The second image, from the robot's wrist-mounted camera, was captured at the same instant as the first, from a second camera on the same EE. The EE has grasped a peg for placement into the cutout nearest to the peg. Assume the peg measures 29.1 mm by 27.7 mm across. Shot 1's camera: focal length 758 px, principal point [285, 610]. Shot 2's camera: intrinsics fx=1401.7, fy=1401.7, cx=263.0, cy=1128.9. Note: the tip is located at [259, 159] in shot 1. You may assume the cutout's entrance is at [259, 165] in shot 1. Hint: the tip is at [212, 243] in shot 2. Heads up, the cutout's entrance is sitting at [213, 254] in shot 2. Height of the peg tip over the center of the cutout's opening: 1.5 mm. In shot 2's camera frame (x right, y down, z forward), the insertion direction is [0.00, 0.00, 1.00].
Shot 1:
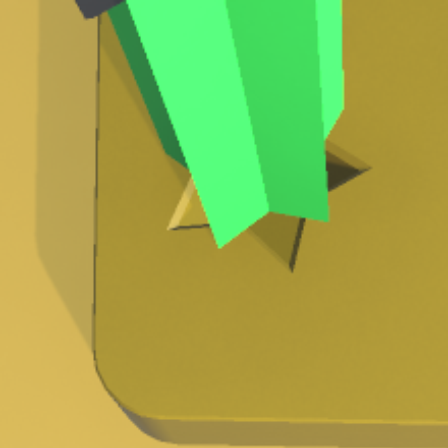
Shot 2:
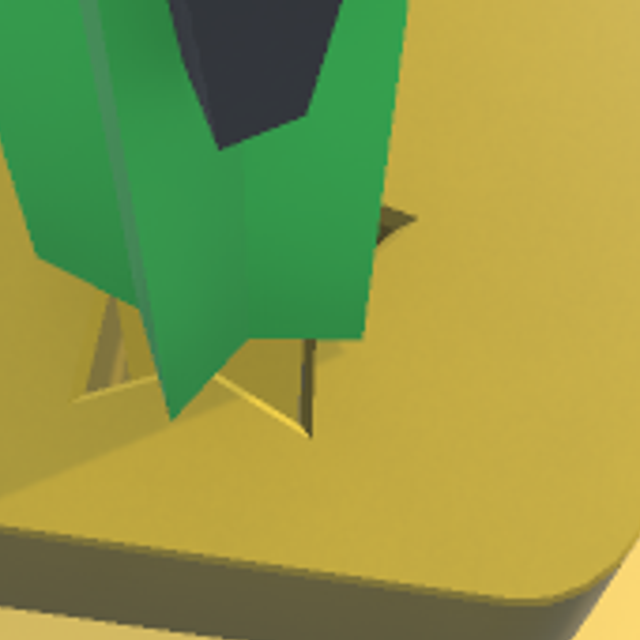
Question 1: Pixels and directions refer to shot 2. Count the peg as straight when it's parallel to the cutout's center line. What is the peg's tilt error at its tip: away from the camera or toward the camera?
The tip is off by 5° away from the camera.
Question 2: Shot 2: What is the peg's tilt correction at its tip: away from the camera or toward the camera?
The tip needs 5° toward the camera.
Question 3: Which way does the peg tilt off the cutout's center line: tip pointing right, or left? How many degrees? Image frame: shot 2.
right, 1°
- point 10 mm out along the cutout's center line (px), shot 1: [257, 126]
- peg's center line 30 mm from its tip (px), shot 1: [228, 13]
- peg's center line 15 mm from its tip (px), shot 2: [204, 135]
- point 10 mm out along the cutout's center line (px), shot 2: [209, 176]
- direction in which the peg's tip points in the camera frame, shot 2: [0.01, -0.09, 1.00]
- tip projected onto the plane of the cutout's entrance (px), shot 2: [213, 254]
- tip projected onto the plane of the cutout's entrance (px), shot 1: [259, 165]
